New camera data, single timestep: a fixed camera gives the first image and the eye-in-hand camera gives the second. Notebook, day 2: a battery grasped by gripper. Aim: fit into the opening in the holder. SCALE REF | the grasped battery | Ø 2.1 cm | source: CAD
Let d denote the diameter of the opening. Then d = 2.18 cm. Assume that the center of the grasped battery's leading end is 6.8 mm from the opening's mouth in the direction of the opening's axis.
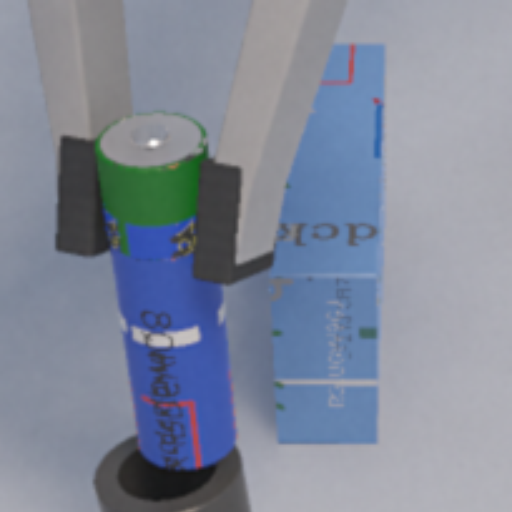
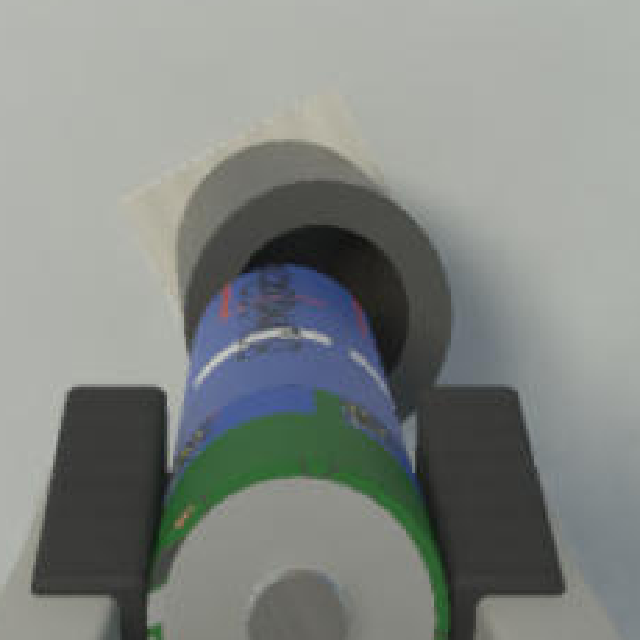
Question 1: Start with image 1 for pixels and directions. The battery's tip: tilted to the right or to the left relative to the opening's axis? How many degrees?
4° left
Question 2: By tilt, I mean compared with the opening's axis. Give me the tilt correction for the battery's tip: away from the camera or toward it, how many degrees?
Toward the camera, 2°
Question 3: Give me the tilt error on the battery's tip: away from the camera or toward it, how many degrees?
Away from the camera, 2°
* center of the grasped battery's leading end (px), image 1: (187, 439)
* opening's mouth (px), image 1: (167, 469)
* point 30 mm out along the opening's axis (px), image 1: (141, 351)
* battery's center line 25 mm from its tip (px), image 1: (175, 340)
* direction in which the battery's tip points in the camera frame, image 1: [0.05, 0.68, 0.73]
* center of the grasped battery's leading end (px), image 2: (283, 357)
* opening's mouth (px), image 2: (319, 317)
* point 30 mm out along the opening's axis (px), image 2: (353, 385)
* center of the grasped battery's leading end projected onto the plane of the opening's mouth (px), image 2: (278, 343)
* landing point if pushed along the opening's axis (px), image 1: (193, 464)
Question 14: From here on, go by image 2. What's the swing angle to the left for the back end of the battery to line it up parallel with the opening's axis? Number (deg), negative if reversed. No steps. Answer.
-4
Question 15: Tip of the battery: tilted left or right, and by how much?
Right by 4°
